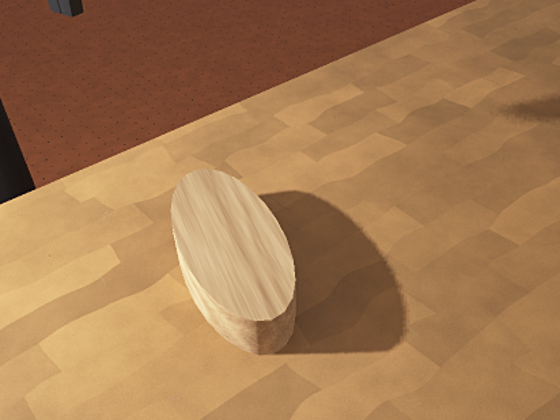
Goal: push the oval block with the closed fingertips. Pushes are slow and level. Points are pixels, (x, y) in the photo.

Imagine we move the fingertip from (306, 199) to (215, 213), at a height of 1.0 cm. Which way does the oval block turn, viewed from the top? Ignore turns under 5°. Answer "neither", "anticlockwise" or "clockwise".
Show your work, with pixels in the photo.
In the photo, it goes mostly left.
The center of mass is at (230, 251). Projected to the push's height, it's at (231, 257).
The push's line passes above the center of mass.
Pushing left, above the center of mass, turns it counterclockwise.
Answer: anticlockwise
